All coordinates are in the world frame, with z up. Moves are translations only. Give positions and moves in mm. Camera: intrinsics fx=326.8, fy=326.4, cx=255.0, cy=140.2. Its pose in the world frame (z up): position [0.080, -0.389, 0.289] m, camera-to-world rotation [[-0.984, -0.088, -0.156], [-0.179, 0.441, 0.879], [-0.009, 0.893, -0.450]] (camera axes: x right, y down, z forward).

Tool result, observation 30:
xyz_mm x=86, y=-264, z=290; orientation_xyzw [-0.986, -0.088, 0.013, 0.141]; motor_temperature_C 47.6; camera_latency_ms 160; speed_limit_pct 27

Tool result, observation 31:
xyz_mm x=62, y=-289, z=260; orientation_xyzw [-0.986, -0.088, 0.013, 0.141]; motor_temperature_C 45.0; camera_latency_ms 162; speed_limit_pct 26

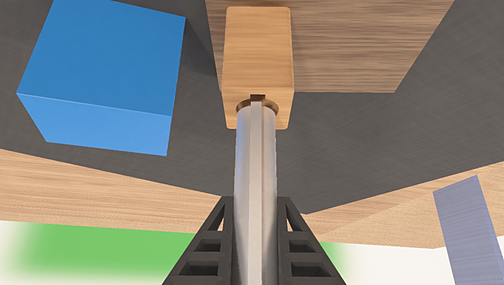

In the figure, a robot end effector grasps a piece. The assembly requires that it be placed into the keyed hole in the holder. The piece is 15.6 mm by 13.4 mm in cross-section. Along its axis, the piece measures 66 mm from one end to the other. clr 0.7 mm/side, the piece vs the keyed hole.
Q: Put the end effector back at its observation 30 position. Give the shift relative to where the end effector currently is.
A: x=24, y=25, z=30

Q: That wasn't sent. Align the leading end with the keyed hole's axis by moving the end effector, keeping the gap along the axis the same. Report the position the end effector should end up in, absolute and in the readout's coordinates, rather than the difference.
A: x=62, y=-289, z=260
